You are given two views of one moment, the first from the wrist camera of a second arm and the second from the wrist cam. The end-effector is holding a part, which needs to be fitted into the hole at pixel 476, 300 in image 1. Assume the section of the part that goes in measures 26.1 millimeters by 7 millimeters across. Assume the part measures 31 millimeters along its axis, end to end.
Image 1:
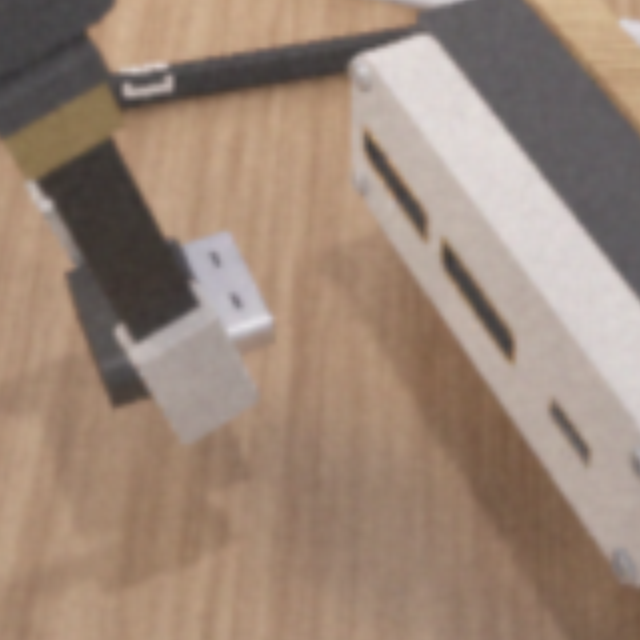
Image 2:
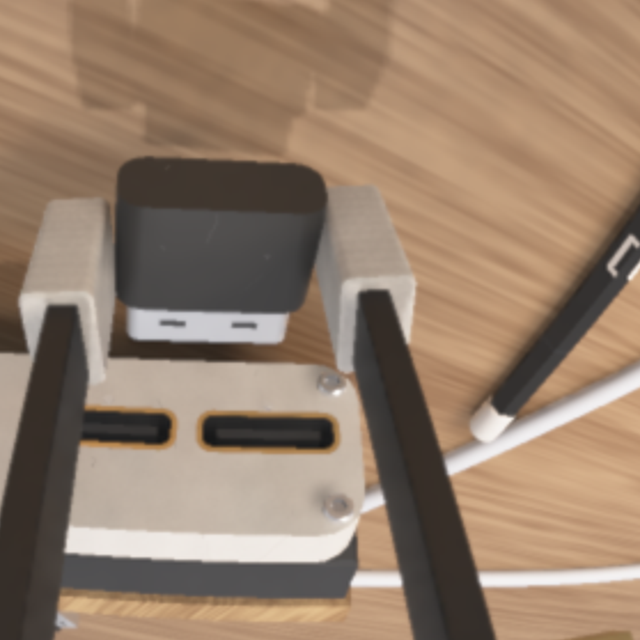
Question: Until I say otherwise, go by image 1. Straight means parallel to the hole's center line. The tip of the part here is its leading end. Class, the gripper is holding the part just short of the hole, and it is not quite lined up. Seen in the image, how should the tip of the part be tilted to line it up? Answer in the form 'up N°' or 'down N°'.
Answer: up 2°

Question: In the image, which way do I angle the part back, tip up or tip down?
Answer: Tip up

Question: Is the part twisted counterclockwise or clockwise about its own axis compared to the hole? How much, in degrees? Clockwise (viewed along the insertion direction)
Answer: counterclockwise, 4°

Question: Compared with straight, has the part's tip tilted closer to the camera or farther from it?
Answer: Closer to the camera.

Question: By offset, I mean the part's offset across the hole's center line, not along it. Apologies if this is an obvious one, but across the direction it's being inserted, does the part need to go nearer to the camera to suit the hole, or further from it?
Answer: nearer

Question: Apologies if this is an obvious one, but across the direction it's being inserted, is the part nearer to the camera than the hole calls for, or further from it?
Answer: further

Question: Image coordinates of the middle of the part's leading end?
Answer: (251,285)

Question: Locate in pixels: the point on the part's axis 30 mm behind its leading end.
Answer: (90,338)

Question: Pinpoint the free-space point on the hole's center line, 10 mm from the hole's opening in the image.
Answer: (428,318)

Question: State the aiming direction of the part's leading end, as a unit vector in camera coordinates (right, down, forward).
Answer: [0.92, -0.29, 0.27]

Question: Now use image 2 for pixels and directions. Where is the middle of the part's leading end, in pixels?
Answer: (205,325)

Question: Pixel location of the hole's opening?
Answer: (105,426)

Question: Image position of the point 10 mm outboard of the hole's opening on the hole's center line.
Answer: (100,399)

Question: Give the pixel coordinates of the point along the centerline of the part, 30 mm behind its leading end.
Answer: (222,187)

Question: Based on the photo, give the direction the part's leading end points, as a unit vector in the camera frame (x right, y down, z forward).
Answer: [-0.07, 0.72, 0.69]

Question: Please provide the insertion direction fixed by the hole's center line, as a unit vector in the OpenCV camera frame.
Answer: [0.01, 0.69, 0.72]

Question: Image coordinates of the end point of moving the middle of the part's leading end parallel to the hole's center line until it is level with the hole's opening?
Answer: (206,434)

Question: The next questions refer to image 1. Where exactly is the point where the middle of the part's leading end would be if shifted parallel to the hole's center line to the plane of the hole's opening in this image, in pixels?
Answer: (424,223)

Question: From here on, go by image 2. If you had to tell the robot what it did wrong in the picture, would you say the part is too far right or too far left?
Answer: I'd say it's too far right.

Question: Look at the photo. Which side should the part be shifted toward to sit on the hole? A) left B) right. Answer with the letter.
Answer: A
